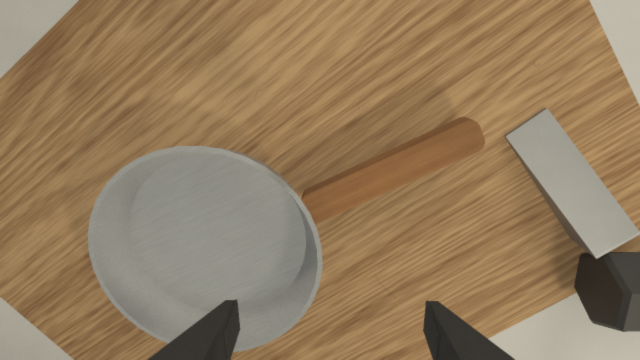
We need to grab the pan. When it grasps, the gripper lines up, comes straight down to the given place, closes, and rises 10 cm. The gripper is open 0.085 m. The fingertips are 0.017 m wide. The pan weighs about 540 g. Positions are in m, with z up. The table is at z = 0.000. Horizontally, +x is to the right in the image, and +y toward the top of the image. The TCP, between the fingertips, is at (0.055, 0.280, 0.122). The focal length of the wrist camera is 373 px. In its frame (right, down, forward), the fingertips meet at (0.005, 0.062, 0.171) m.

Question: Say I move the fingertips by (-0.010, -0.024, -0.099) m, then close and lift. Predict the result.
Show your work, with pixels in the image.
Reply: Open fingertips: (258, 251) and (374, 252)
Their height above the table: 0.023 m
Way in: clear.
The fingers overlap it by 0.011 m from their tips.
Width at the pads: 0.007 m
Once gripped, the pads press on it about 10° from head-on.
Weight: about 540 g
Center of mass: (225, 239), 0.071 m horizontally from the middle of where it's gripped
That's more twist than the pads can resist.
Answer: It swings in the fingers, since they grip too far from its center of mass.

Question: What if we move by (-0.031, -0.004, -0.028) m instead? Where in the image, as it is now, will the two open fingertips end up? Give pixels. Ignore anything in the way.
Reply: (194, 284) and (352, 284)

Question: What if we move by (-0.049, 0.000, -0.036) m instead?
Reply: (166, 269) and (318, 270)
